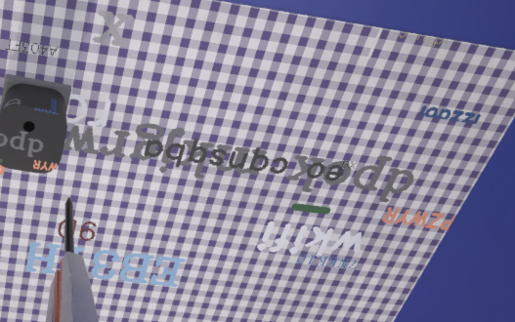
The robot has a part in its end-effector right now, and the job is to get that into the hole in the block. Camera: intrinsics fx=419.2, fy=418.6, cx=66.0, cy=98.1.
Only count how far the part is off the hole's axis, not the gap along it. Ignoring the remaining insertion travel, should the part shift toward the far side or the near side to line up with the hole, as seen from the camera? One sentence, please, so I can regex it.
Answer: It should shift toward the near side.
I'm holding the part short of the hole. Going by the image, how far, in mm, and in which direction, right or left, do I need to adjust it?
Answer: 19.1 mm, left
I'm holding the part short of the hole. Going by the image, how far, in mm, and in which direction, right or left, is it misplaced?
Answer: 19.1 mm, right
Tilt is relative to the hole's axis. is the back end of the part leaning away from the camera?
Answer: yes
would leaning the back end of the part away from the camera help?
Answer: no
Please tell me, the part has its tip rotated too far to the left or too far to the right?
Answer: Too far to the right.
